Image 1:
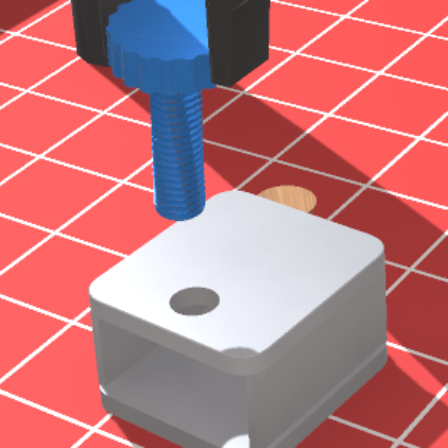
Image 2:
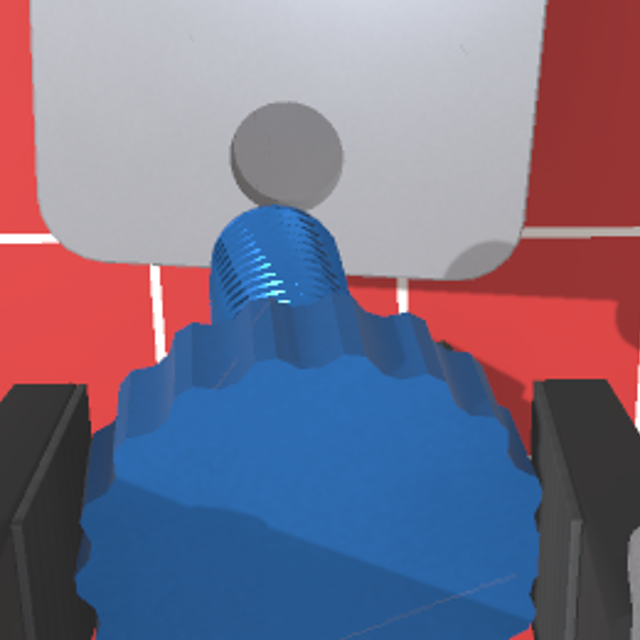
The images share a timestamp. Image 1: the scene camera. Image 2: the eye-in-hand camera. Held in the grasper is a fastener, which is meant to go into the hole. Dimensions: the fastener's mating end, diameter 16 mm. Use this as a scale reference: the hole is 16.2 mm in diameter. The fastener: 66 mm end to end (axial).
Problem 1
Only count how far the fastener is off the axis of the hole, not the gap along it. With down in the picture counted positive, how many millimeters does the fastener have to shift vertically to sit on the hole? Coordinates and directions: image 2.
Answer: -4 mm

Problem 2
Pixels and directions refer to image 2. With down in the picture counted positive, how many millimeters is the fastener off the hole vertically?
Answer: 4 mm

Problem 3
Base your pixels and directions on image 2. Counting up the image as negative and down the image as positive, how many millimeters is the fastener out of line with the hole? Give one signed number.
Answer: +4 mm

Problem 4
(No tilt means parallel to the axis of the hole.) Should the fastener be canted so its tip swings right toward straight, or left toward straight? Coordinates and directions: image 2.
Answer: Right

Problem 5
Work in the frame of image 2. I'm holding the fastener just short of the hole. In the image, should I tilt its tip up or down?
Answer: Down

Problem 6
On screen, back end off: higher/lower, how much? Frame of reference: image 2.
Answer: Lower, 4.2°
